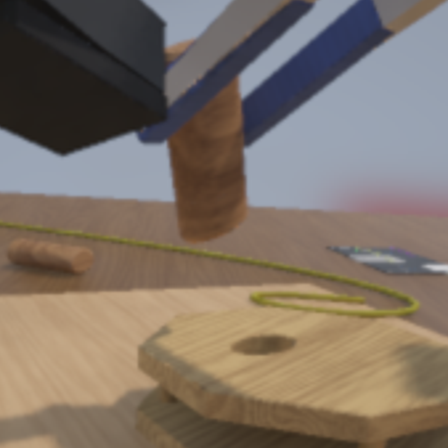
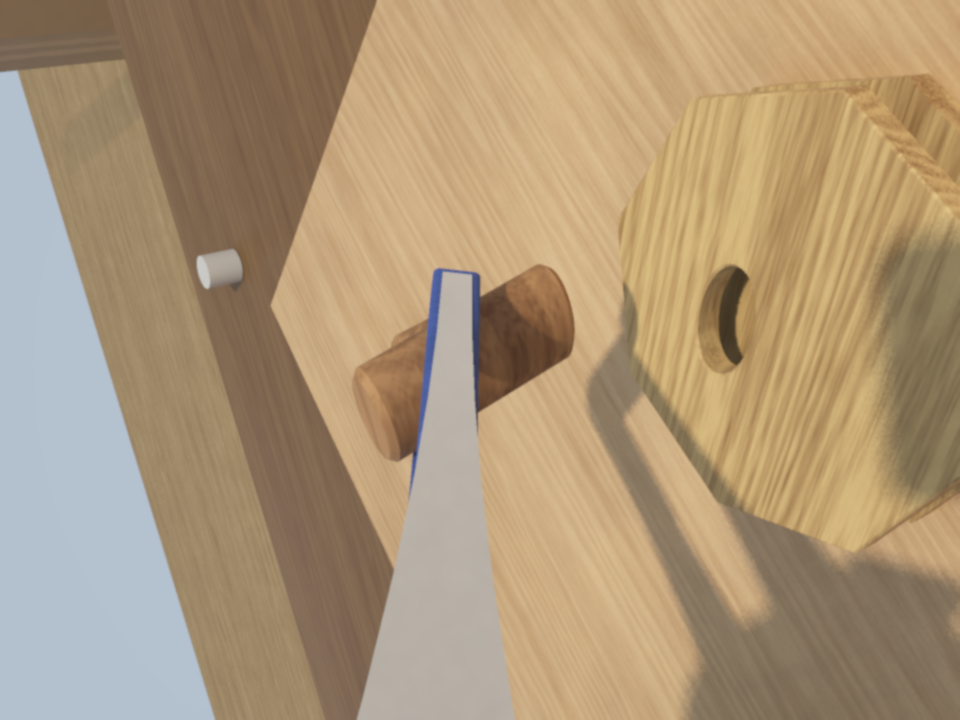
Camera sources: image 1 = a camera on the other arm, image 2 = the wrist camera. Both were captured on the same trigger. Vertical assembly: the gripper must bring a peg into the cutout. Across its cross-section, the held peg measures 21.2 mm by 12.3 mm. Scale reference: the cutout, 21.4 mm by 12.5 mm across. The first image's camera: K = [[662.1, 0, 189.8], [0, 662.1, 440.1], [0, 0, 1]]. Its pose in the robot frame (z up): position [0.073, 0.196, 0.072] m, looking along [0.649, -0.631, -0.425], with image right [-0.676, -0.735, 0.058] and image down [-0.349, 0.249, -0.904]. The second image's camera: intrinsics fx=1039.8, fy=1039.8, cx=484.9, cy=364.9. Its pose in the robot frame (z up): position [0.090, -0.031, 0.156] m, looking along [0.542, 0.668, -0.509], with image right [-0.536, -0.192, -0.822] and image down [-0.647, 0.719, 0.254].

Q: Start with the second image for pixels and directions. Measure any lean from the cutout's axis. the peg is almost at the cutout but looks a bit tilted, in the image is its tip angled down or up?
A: its tip is angled up.
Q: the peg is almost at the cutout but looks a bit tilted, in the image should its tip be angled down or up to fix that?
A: its tip should be angled down.
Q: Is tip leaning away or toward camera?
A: toward
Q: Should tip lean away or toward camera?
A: away
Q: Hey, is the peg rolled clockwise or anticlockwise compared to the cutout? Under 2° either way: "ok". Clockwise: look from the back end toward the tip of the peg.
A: Clockwise
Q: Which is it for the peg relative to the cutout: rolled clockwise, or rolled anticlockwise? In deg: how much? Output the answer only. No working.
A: Clockwise, 2.7°
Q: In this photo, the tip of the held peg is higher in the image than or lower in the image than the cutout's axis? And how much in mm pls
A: Higher, 10.6 mm
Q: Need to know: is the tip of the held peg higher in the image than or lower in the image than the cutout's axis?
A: Higher
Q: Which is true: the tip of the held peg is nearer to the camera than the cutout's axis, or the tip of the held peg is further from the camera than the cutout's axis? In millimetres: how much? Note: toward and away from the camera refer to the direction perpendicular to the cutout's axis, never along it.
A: Further, 12.6 mm
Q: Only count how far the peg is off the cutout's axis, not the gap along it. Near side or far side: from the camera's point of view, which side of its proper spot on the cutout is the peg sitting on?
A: Far side
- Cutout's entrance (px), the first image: (263,343)
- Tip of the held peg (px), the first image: (214,227)
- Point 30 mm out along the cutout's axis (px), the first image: (278,212)
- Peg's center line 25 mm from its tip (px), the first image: (203,113)
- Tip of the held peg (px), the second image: (556,309)
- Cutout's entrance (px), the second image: (724,321)
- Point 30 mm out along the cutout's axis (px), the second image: (592,364)
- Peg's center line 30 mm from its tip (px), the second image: (413,394)
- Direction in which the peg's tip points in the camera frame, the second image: [0.81, -0.49, 0.32]
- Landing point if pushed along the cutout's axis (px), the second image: (661,279)
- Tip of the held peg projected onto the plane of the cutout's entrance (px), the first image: (207,329)
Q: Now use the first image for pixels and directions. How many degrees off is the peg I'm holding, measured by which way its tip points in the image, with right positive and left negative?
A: 8.8°
